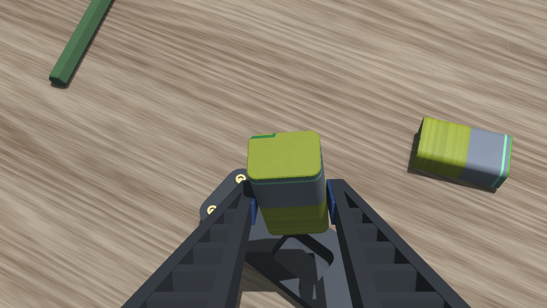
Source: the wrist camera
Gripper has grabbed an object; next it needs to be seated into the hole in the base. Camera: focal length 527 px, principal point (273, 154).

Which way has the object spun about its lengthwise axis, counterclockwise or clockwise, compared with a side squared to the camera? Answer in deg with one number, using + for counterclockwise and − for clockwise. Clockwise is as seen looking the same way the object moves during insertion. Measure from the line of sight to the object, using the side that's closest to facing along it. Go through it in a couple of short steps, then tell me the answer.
Across its lower end, its midline runs from (267, 215) to (328, 212)
Square to the camera, that would run from (268, 221) to (327, 207)
So it's rolled about 12° clockwise
Final answer: -12
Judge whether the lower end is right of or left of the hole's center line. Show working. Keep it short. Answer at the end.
Lower end at (297, 214), hole at (302, 255)
Gap along the axis ≈ 32.2 mm
Pushed straight in, it lands at (297, 246)
Its miss has a component of 5.1 px left
Scale that way ≈ 2.72 px/mm
Offset = 5.1 / 2.72 = 1.9 mm
Final answer: Left
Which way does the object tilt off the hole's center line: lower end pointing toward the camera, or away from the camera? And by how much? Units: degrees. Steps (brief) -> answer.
Lower end at (297, 214)
30 mm back along its center line: (285, 164)
If it were straight, that would be at (298, 172)
The difference has a component of 8.5 px away from the camera
At about 3.35 px/mm, that's 8.5 / 3.35 = 2.5 mm
Its back end leans asin(2.5 / 30) = 5° that way, so its lower end points toward the camera
Final answer: Toward, 5°
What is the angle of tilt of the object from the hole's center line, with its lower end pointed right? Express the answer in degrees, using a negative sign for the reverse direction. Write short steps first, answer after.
Lower end at (297, 214)
30 mm back along its center line: (285, 164)
If it were straight, that would be at (298, 172)
The difference has a component of 12.6 px left
At about 3.74 px/mm, that's 12.6 / 3.74 = 3.4 mm
Its back end leans asin(3.4 / 30) = 7° that way, so its lower end points right
Final answer: 7
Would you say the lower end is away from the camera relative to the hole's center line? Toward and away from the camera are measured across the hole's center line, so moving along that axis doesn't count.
Yes
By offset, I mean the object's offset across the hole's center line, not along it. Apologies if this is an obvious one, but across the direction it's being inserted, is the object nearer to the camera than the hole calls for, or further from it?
further
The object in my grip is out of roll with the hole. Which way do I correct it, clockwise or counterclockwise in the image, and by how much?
Clockwise, by 38°.
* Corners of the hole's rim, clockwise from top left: (293, 223), (337, 255), (312, 289), (267, 254)
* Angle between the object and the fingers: 47°
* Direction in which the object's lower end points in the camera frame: [0.15, 0.54, 0.83]
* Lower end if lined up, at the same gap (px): (303, 224)
